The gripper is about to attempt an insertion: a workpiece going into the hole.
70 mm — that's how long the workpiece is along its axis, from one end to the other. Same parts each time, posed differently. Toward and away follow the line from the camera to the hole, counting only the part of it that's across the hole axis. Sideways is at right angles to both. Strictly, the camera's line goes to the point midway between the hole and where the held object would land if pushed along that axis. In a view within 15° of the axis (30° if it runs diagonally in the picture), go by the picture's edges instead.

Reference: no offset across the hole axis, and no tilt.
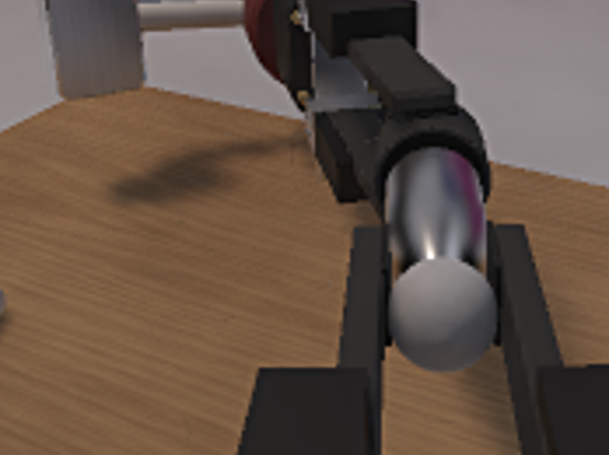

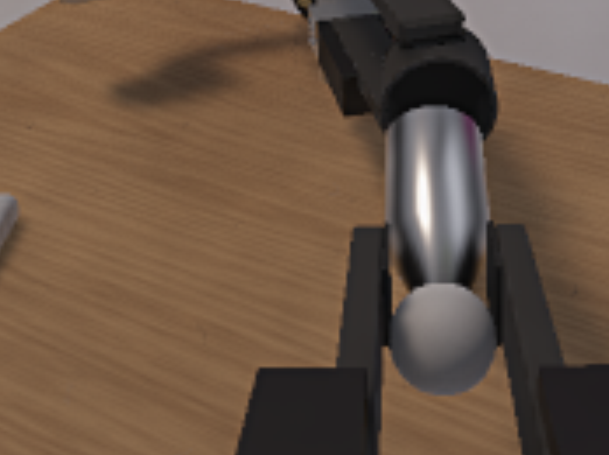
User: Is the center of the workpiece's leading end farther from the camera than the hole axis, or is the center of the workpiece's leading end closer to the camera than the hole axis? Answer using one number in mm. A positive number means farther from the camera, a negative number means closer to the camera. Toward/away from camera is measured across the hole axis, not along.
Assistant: 1.0
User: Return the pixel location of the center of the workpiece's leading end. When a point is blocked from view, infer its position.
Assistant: (433, 141)
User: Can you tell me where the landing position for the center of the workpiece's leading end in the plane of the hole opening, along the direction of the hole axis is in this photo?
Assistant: (431, 114)

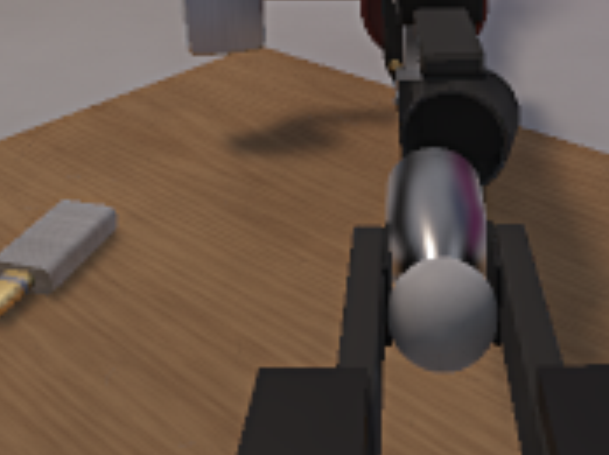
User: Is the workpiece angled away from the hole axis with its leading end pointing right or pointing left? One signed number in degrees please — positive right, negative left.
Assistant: -13
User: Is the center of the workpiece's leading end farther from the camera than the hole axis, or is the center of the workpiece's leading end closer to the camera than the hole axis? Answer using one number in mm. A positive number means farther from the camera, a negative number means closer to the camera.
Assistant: 5.5
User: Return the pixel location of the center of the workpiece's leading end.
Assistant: (433, 190)
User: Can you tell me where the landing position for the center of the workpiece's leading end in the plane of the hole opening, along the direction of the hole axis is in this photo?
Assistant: (449, 159)

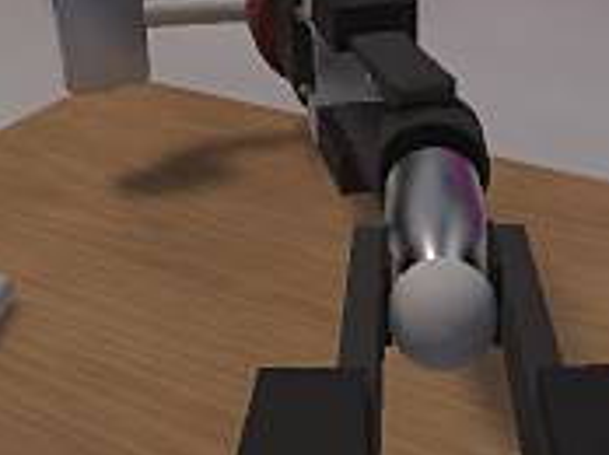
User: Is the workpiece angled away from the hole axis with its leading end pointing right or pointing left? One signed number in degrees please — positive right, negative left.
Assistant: 0
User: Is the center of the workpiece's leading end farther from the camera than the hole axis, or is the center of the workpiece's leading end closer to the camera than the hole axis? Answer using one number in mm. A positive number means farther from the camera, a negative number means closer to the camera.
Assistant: -0.1
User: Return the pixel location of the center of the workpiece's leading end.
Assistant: (433, 190)
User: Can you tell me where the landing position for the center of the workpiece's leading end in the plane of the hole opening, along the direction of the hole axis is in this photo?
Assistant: (431, 172)

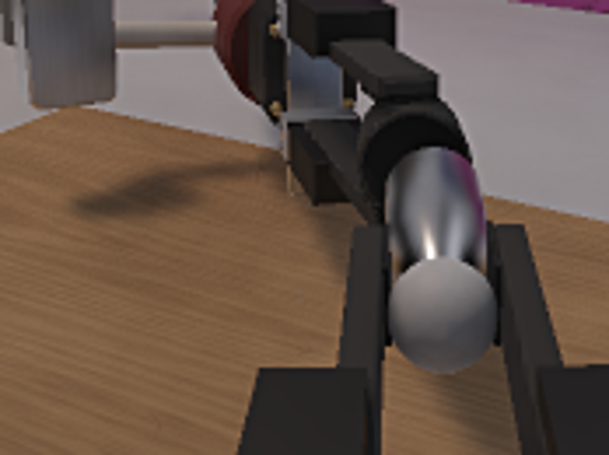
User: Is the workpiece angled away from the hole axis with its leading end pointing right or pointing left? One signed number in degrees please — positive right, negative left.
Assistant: 4
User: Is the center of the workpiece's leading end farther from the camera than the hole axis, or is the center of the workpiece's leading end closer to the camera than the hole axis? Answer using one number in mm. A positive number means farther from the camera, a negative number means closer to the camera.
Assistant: 3.5
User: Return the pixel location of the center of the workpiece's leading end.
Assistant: (433, 190)
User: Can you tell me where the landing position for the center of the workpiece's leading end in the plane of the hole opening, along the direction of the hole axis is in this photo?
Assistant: (429, 174)

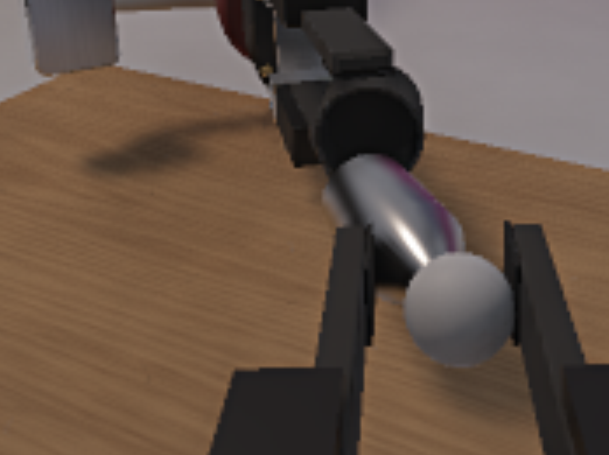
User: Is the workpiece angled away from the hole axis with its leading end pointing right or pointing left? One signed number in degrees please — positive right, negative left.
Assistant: -21
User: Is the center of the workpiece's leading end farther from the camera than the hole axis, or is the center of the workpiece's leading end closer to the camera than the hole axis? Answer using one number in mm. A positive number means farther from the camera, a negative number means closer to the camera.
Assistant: 6.3
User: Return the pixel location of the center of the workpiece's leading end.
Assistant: (366, 198)
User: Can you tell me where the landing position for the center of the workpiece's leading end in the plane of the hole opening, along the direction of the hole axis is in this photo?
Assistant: (370, 157)
